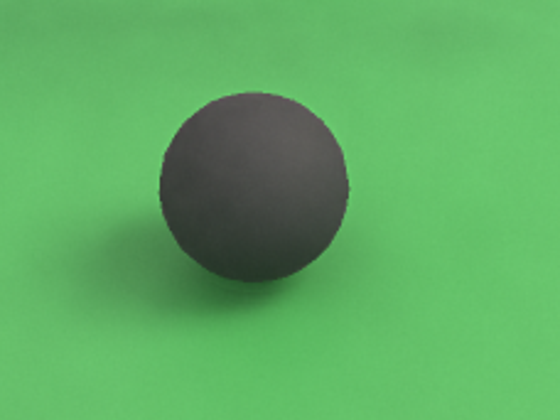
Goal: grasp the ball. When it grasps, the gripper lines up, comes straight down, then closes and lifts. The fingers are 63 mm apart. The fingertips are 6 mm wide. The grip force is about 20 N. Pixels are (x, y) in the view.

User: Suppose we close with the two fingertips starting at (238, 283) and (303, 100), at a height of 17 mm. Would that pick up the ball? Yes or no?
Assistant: Yes
